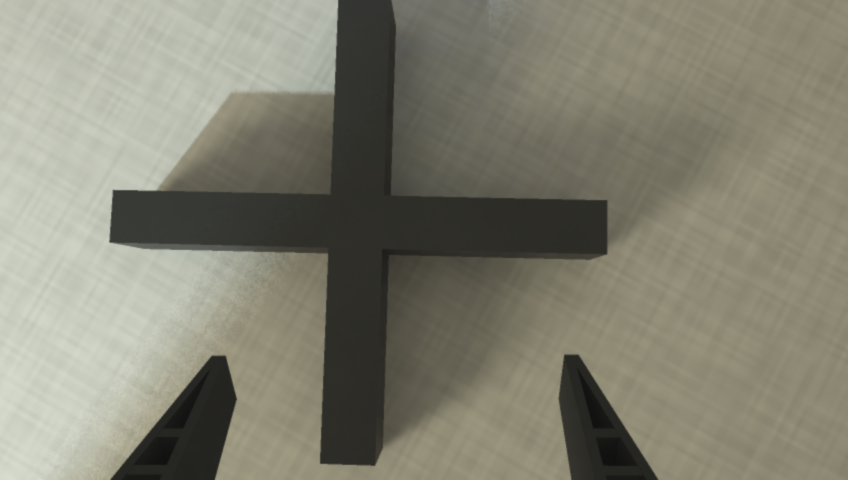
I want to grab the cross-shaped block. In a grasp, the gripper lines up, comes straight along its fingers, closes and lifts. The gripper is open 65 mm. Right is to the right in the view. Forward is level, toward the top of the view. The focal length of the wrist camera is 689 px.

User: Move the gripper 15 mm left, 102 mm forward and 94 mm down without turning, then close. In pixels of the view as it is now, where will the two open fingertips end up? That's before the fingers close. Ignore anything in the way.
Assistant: [280, 51] and [467, 48]

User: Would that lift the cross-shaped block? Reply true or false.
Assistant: true

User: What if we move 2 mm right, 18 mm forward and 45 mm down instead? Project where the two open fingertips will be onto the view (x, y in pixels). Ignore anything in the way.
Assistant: [292, 292] and [538, 291]

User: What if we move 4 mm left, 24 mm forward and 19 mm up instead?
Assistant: [179, 251] and [555, 248]

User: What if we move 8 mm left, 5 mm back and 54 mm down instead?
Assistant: [262, 376] and [498, 375]
